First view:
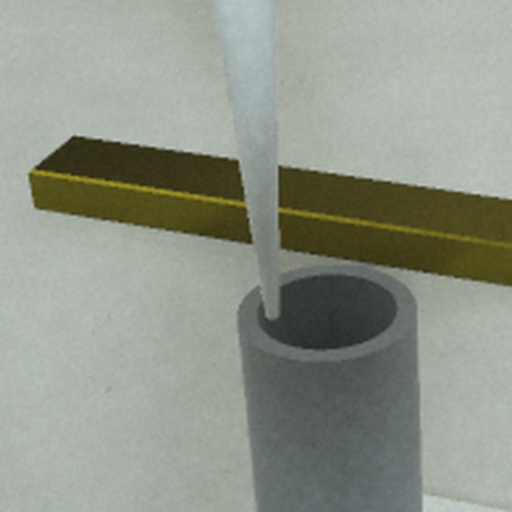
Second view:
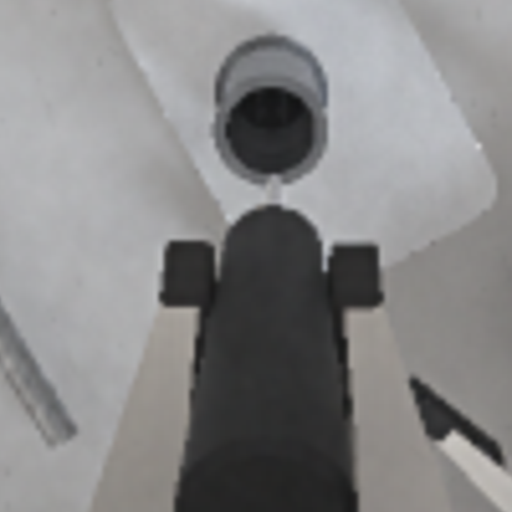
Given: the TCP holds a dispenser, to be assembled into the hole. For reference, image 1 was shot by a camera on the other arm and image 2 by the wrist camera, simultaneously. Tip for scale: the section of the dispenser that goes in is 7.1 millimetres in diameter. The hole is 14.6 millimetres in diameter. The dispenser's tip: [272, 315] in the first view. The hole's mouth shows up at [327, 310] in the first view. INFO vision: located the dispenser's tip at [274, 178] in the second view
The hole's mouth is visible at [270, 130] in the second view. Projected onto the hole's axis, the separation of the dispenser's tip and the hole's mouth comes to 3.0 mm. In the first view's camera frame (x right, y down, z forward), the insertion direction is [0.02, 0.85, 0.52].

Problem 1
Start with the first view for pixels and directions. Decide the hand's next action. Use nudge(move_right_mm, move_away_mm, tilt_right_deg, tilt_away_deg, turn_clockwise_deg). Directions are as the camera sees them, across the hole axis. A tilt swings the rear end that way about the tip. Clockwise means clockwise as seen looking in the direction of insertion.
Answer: nudge(5.5, 4.8, 0, 0, 0)
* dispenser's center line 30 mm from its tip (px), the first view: [246, 31]
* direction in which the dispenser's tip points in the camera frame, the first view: [0.03, 0.86, 0.52]
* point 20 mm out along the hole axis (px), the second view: [270, 153]
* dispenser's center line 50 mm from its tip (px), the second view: [272, 265]
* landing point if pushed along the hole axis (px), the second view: [274, 174]
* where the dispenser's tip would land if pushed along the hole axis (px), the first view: [275, 340]

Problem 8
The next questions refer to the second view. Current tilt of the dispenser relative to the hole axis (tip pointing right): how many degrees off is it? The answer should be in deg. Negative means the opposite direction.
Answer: 0.4
